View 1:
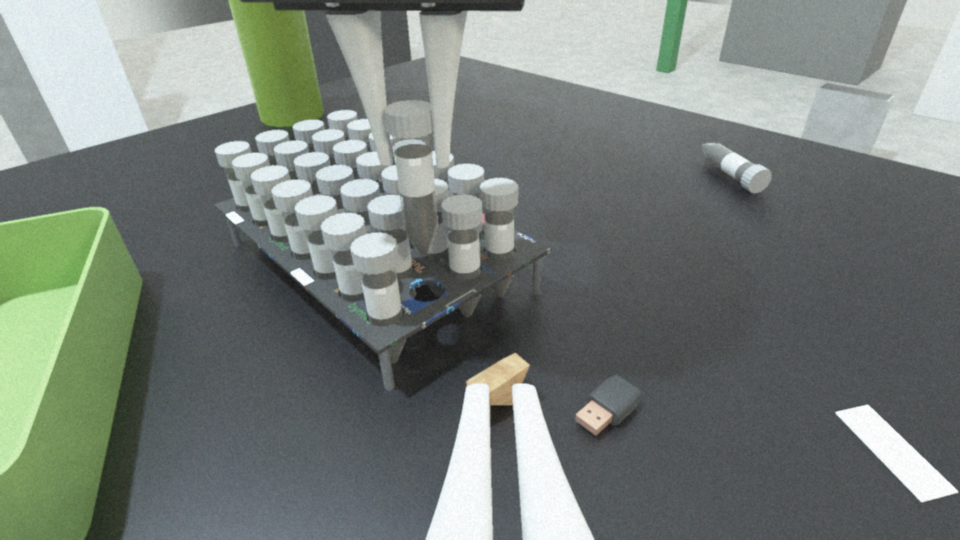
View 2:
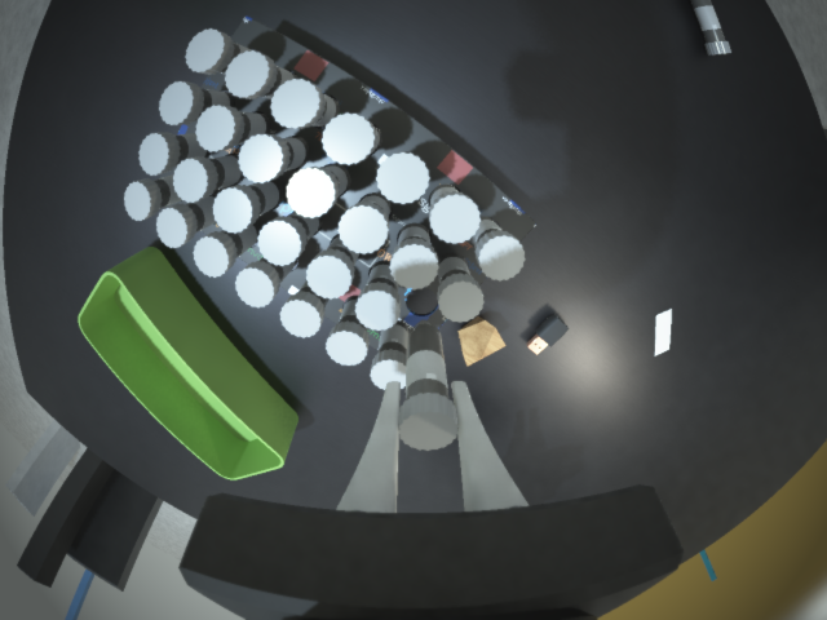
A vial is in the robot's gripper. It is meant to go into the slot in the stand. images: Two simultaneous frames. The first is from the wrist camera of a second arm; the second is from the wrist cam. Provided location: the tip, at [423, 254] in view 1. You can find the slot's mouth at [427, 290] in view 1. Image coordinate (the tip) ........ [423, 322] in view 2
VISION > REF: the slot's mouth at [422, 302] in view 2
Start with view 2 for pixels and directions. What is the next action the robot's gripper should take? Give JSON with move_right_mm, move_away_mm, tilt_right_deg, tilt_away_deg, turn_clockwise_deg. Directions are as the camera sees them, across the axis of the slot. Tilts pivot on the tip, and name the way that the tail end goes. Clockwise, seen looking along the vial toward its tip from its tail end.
{"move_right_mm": -0.3, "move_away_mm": -0.1, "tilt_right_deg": 0, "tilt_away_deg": 0, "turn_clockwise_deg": 0}
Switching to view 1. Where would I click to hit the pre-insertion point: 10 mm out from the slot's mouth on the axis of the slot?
[425, 275]
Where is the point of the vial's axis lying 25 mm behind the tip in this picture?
[419, 210]
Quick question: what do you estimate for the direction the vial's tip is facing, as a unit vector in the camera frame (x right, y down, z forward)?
[0.02, 0.81, 0.58]
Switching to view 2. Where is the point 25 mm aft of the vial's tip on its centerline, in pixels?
[424, 350]
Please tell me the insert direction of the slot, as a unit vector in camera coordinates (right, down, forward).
[0.00, -0.47, 0.88]
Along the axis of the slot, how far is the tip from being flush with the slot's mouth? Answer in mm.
23 mm
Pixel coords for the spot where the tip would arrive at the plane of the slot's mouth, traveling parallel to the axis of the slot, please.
[422, 302]
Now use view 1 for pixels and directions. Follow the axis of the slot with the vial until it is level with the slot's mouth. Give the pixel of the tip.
[427, 290]
